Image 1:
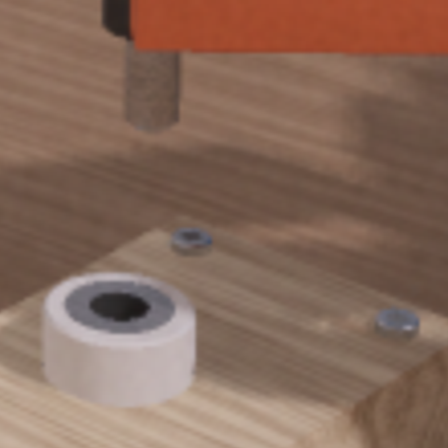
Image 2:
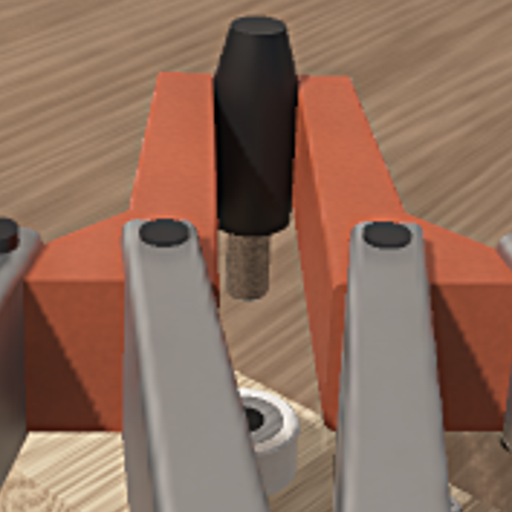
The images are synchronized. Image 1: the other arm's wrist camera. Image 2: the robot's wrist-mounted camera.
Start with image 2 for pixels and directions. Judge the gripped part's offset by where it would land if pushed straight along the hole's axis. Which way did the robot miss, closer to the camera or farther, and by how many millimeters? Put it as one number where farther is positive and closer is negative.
-3 mm

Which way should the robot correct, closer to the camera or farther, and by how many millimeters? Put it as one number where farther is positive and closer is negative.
+3 mm
